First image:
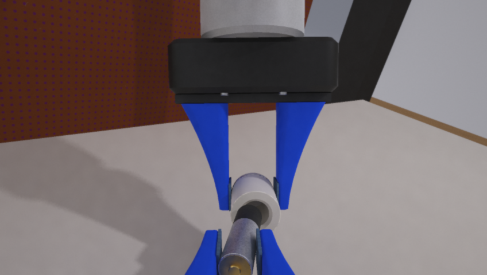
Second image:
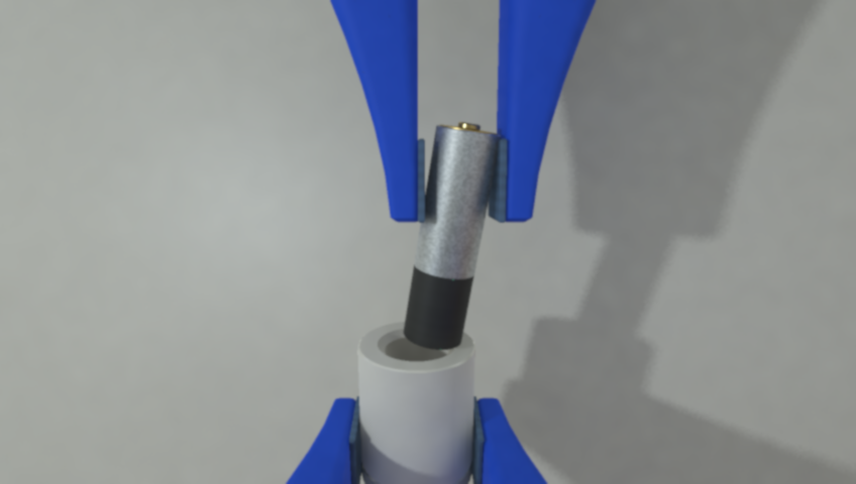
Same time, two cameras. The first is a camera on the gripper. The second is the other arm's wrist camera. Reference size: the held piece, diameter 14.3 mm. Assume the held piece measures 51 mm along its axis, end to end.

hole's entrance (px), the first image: [255, 215]
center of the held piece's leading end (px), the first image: [249, 216]
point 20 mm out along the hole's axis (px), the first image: [258, 232]
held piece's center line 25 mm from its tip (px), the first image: [243, 238]
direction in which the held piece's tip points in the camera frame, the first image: [0.15, -0.18, 0.97]
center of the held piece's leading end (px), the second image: [432, 337]
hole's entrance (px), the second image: [416, 343]
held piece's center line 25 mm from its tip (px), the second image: [449, 238]
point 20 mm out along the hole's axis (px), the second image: [416, 264]
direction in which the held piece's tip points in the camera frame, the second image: [-0.15, 0.96, 0.25]
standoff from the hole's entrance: 1.6 mm
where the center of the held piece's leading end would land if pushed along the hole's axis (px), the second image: [432, 343]
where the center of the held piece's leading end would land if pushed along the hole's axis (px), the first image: [249, 215]

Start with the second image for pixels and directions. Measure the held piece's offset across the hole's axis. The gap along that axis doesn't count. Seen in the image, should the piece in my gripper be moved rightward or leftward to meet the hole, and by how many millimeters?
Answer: Leftward, 3.7 mm

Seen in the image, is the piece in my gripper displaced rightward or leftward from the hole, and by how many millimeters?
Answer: Rightward, 3.7 mm

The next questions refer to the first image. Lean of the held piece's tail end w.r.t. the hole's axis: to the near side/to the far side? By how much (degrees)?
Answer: 1° to the near side
